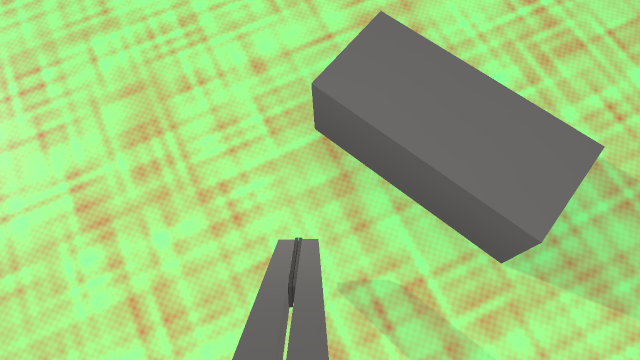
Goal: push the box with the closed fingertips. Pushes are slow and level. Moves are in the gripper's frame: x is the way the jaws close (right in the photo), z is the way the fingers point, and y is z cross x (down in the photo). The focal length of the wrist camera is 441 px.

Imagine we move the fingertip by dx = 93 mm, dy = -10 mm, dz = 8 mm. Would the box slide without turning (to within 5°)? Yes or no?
No
